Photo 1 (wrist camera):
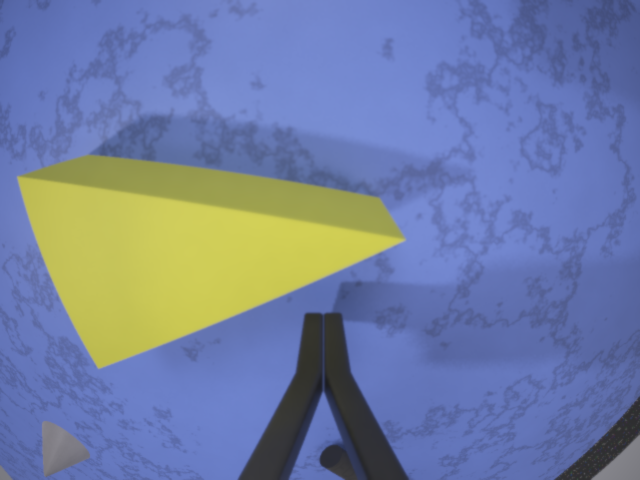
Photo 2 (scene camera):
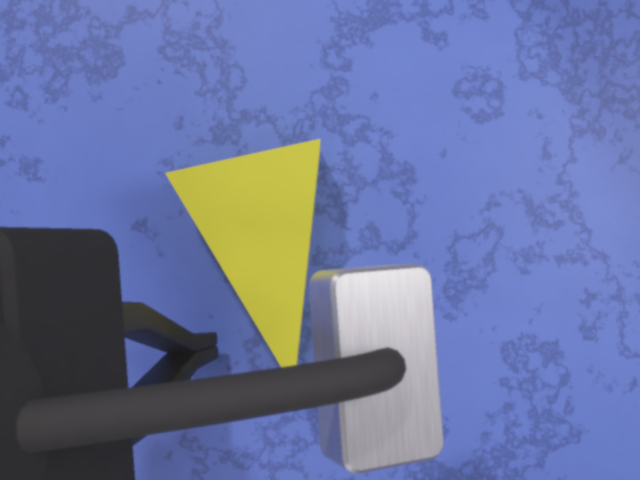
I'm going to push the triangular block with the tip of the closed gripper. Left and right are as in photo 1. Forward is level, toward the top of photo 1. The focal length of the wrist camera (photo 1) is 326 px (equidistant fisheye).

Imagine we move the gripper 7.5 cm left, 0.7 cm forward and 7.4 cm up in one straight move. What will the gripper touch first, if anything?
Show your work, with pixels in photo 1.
Path of the gripper's tip: (323, 327) to (25, 448)
Height above the table: 1.3 cm to 8.7 cm
Nothing is in the way.
Answer: Nothing

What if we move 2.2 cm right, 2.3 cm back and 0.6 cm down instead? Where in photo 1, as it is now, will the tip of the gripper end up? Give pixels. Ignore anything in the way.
(375, 360)
